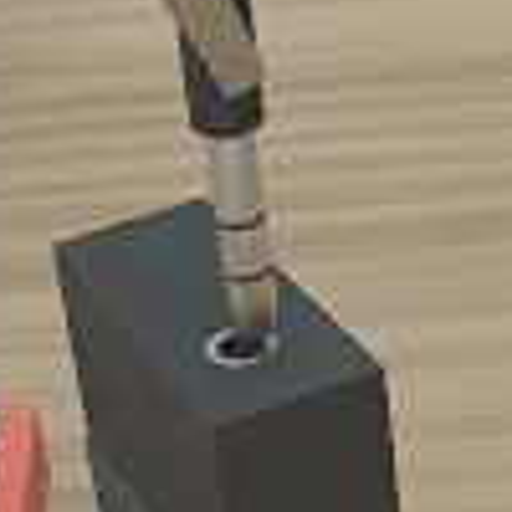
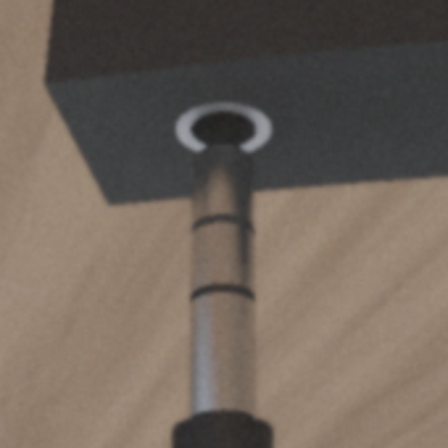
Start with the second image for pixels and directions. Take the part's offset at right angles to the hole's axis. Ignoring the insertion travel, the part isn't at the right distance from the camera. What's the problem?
It's too far from the camera.

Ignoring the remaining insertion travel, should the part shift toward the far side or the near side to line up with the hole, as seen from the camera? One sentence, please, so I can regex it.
It should shift toward the near side.

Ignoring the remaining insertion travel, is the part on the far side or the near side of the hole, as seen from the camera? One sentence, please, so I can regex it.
It is on the far side.
